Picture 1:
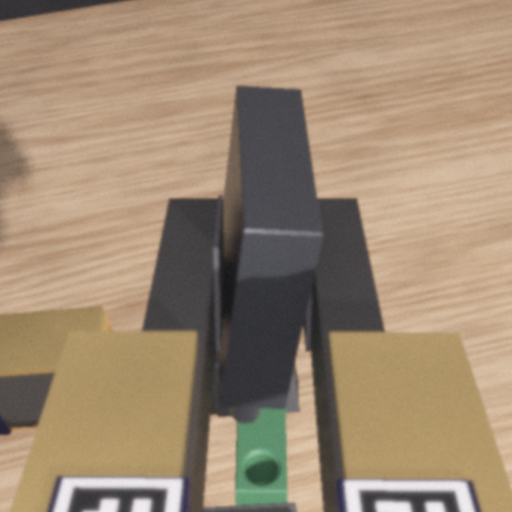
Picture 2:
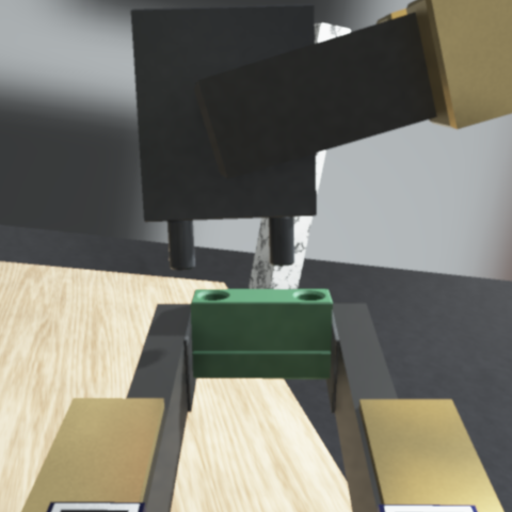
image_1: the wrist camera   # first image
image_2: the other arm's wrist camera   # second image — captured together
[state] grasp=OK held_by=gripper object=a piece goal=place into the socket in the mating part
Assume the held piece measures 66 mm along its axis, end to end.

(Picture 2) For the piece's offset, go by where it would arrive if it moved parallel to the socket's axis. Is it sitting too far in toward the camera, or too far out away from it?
Too far in toward the camera
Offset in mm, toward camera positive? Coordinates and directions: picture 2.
4.5 mm
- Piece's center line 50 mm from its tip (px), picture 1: (266, 213)
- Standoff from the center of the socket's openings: 10.0 mm
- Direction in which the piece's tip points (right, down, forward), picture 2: [0.03, 0.98, 0.18]
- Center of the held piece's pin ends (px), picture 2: (232, 266)
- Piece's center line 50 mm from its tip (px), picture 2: (225, 78)
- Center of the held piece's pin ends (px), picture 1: (242, 364)
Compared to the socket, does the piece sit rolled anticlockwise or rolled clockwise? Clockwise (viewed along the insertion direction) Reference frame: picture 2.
Anticlockwise
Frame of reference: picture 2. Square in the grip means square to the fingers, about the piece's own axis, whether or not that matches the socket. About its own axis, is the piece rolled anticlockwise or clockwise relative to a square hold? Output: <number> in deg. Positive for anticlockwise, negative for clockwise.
3
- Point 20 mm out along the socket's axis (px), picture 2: (261, 227)
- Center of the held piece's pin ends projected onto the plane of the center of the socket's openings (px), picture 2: (232, 300)
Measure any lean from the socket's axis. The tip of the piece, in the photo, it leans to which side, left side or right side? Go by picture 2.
right
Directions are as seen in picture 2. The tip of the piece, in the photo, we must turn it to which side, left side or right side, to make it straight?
left
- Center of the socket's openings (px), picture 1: (261, 416)
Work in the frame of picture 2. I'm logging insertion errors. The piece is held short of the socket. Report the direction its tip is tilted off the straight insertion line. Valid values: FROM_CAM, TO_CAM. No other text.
TO_CAM
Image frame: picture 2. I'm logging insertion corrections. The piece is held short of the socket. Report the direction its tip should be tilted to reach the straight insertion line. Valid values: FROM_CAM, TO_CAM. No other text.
FROM_CAM
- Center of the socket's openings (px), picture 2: (261, 295)
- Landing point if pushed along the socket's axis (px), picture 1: (242, 388)
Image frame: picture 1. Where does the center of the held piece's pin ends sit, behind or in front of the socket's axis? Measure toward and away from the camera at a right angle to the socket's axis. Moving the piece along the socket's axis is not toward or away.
Behind
